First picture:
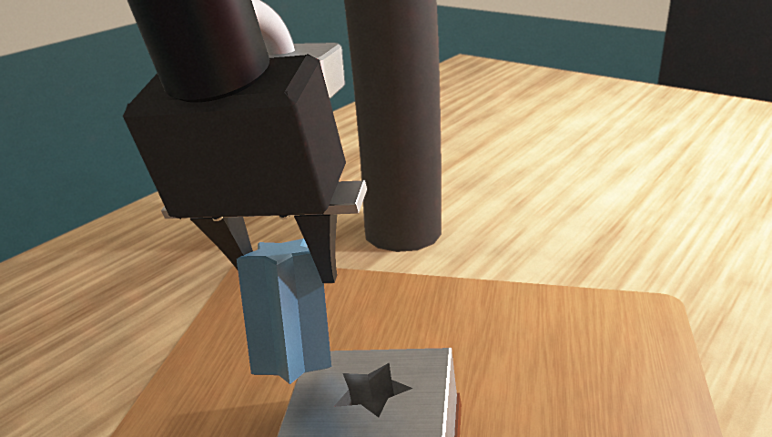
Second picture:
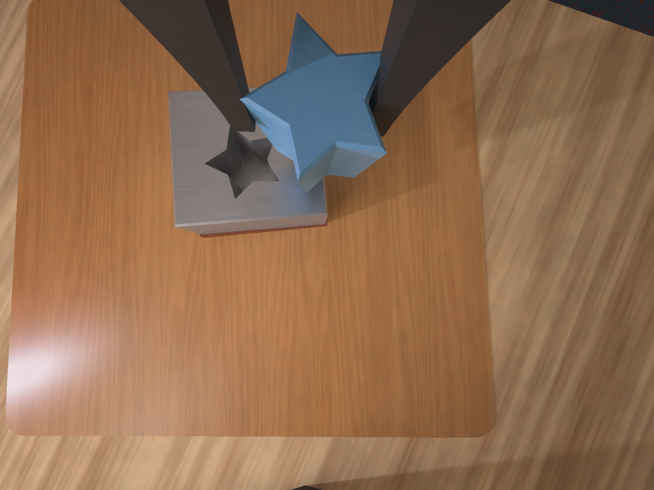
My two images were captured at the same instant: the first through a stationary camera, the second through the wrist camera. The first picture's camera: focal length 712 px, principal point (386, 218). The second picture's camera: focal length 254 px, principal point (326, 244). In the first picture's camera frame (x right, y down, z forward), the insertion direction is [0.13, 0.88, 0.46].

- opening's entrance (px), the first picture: (371, 389)
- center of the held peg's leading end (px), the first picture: (292, 366)
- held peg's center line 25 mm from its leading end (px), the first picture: (287, 324)
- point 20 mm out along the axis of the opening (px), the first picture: (366, 359)
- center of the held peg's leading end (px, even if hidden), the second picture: (320, 151)
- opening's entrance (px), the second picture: (245, 161)
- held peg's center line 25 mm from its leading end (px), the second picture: (320, 139)
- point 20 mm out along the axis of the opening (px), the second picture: (234, 144)
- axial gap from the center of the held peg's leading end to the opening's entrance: 13.7 mm
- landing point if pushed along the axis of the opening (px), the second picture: (319, 162)
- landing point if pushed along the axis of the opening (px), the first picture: (297, 385)

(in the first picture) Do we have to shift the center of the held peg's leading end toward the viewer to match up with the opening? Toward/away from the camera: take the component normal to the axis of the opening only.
yes

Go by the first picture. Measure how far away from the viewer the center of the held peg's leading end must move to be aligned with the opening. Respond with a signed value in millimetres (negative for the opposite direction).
-17.2

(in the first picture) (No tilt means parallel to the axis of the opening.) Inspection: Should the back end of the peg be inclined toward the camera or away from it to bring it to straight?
The back end should be inclined 11.4° toward the camera.

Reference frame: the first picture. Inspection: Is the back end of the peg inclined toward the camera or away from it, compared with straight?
The back end is inclined 11.4° away from the camera.

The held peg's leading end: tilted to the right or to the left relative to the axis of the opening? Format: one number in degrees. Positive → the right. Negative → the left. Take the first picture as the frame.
-6.1

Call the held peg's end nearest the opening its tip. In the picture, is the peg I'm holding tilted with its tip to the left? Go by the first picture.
Yes

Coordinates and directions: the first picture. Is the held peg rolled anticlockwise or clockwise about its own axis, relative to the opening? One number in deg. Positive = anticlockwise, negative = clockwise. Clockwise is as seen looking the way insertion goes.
-5.2

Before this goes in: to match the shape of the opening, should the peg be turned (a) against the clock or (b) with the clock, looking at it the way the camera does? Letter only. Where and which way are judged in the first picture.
a

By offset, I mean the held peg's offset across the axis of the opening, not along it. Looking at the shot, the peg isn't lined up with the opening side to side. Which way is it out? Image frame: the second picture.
Right

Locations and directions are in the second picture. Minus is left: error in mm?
40.9 mm
